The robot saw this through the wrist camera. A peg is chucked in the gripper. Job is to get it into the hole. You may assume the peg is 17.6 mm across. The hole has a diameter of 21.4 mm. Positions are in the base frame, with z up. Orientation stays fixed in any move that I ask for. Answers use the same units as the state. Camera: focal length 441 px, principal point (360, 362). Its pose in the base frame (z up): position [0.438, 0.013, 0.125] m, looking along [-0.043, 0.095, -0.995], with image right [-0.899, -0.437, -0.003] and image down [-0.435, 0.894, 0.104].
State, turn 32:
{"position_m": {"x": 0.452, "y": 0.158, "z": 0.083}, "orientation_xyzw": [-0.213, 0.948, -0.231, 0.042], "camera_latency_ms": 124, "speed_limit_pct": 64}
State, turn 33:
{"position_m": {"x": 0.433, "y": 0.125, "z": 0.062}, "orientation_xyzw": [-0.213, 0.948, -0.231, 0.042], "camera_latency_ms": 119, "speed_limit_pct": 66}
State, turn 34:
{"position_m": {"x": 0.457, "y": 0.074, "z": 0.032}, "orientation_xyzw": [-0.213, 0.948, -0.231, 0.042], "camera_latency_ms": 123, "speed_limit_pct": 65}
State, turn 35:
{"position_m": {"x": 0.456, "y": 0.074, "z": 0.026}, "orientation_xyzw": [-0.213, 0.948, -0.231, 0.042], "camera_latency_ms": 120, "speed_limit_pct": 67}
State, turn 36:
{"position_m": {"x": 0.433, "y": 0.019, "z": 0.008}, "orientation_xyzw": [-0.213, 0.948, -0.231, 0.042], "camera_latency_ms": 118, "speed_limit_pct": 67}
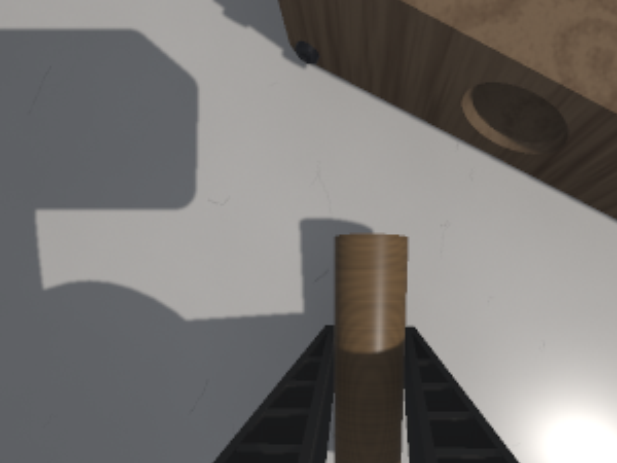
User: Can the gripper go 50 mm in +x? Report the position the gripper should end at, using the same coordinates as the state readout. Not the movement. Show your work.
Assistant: Now at {"x": 0.433, "y": 0.019, "z": 0.008}
Move by {"x": 0.050, "y": 0.000, "z": 0.000}
x: 0.433 + 0.050 = 0.483
y: 0.019 + 0.000 = 0.019
z: 0.008 + 0.000 = 0.008
=> {"x": 0.483, "y": 0.019, "z": 0.008}
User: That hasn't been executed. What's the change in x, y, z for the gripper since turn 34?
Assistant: {"x": -0.024, "y": -0.055, "z": -0.024}
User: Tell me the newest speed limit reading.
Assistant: 67%
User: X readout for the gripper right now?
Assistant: 0.433 m
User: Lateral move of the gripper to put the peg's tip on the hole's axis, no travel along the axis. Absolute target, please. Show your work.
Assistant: Now at {"x": 0.433, "y": 0.019, "z": 0.008}
Move by {"x": -0.018, "y": 0.000, "z": 0.004}
x: 0.433 - 0.018 = 0.415
y: 0.019 + 0.000 = 0.019
z: 0.008 + 0.004 = 0.012
=> {"x": 0.415, "y": 0.019, "z": 0.012}
